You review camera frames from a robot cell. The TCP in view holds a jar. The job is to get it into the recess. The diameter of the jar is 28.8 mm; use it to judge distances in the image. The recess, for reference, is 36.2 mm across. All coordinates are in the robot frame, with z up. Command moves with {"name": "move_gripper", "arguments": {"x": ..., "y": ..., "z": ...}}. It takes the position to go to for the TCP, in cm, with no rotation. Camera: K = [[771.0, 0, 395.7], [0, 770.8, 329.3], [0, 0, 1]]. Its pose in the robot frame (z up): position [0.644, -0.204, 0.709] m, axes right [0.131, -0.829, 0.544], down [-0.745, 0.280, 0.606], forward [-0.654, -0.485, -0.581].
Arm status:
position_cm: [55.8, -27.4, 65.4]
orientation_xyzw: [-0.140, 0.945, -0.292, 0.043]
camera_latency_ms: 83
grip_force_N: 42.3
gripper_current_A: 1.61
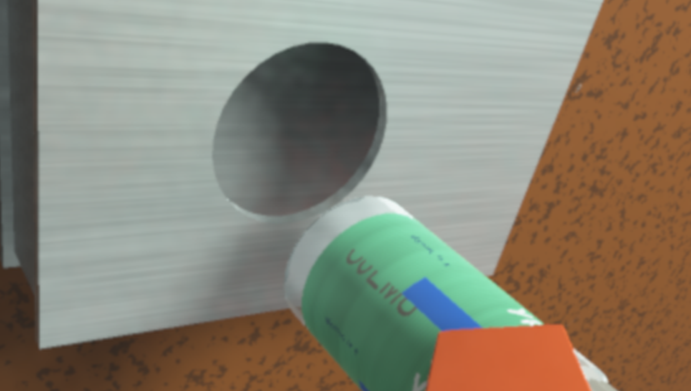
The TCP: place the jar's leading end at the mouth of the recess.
{"name": "move_gripper", "arguments": {"x": 57.8, "y": -27.1, "z": 64.1}}
